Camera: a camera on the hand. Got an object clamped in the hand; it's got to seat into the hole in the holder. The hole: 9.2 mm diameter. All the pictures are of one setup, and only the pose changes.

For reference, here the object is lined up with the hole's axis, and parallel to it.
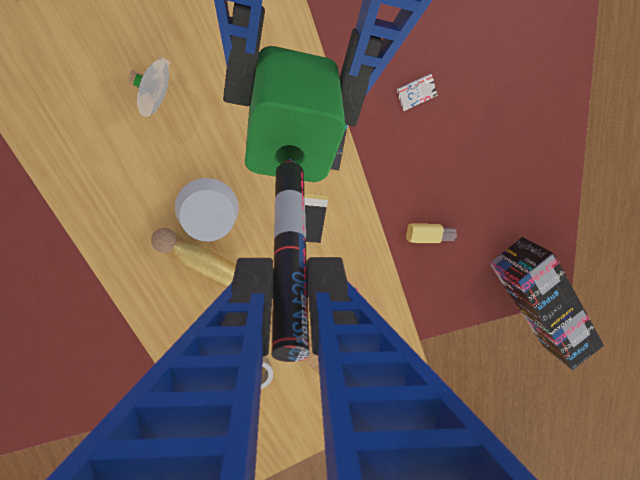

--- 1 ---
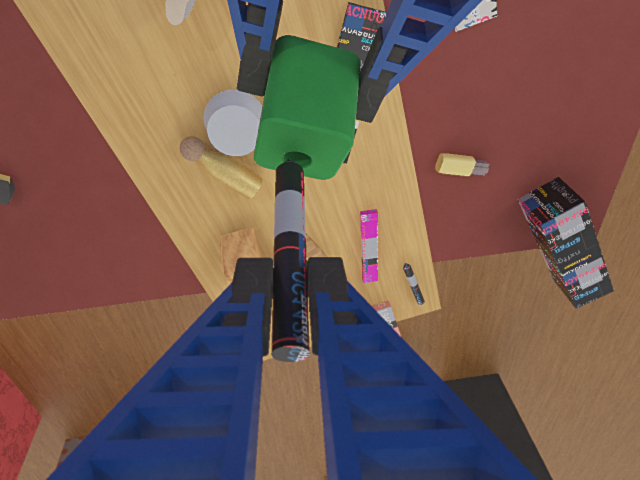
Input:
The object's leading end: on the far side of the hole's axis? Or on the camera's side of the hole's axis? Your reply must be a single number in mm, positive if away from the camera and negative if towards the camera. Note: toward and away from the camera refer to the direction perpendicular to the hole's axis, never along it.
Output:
-1.3

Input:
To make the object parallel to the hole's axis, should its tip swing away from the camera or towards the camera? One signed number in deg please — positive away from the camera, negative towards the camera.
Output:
-17

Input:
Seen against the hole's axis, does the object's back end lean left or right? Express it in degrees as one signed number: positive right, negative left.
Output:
+6

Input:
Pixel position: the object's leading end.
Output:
(289, 161)

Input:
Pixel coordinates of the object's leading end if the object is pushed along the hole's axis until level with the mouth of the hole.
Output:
(290, 157)

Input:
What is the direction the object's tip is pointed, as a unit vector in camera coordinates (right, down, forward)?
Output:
[-0.04, -0.79, 0.61]

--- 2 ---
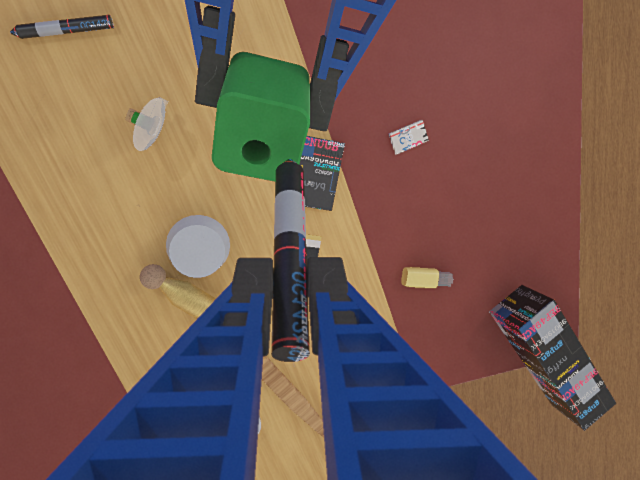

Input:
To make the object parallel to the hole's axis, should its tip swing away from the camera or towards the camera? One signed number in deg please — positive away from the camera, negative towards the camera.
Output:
+8

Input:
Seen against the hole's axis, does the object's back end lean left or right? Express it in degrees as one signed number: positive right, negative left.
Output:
+3

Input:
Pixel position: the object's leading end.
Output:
(289, 161)

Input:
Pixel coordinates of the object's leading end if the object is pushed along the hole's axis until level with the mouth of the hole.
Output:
(289, 156)

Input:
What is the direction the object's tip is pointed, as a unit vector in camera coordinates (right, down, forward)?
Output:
[-0.04, -0.79, 0.61]

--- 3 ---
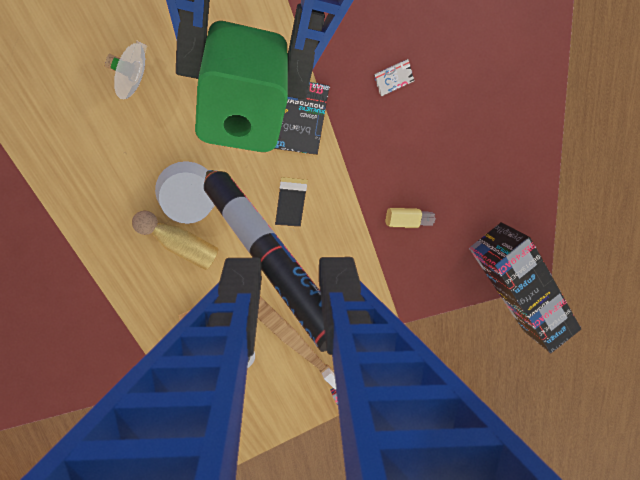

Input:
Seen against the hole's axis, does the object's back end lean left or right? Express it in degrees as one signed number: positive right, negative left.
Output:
+32

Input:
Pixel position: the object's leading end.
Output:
(208, 172)

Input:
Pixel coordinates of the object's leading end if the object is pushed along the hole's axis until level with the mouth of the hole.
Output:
(216, 124)

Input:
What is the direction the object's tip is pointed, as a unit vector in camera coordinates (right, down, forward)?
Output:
[-0.57, -0.68, 0.46]

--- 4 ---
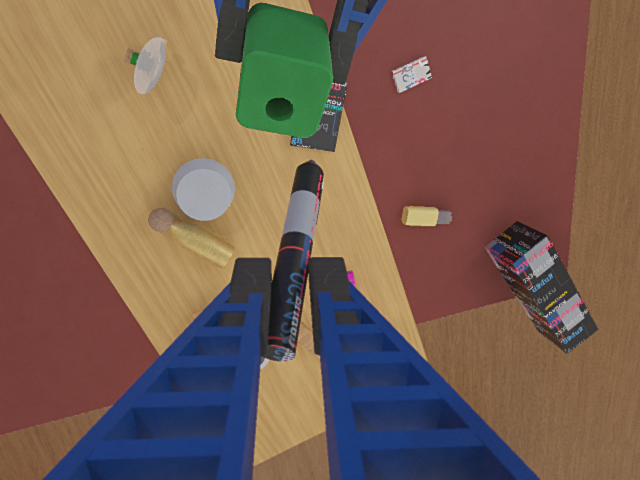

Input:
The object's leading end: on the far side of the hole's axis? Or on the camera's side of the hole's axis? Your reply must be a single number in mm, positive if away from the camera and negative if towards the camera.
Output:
+6.8

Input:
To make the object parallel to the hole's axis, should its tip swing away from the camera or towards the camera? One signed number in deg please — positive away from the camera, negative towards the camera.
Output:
0

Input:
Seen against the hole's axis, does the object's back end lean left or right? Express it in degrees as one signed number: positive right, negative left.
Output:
-9

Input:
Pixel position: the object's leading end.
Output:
(311, 161)

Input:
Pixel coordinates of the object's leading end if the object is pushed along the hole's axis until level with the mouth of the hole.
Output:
(310, 127)

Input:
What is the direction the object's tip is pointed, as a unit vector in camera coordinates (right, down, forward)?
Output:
[0.11, -0.78, 0.61]
